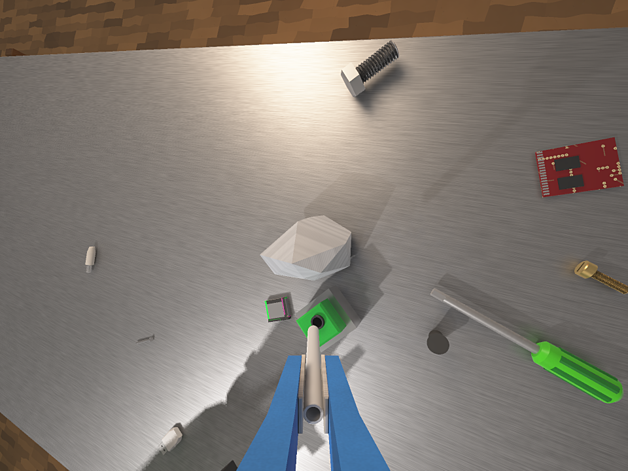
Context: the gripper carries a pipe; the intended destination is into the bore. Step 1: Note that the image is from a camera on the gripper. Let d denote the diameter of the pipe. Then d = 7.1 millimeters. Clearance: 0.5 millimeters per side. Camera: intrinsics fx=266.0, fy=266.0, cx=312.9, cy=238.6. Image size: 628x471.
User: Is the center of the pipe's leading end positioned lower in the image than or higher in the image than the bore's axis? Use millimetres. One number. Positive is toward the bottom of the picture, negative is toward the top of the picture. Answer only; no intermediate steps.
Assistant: -4
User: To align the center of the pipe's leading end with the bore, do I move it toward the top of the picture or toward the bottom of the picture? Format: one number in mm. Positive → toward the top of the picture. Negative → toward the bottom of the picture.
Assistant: -4
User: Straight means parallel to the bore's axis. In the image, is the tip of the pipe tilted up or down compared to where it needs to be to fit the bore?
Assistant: up
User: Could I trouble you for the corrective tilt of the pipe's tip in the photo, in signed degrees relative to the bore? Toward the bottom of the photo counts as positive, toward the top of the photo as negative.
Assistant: +2°
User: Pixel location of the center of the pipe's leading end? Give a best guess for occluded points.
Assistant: [313, 330]
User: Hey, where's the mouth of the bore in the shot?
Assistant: [317, 322]
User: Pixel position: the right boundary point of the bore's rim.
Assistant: [321, 322]
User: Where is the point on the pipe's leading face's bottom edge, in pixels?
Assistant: [313, 336]
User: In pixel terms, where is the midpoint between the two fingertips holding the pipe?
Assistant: [313, 367]
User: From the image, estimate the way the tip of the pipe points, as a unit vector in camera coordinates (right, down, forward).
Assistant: [0.00, 0.00, 1.00]
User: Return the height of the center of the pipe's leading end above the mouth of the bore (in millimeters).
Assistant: 35 mm
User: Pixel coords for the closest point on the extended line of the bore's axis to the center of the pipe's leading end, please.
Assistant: [299, 336]
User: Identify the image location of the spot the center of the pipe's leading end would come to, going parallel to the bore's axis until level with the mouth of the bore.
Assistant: [328, 318]
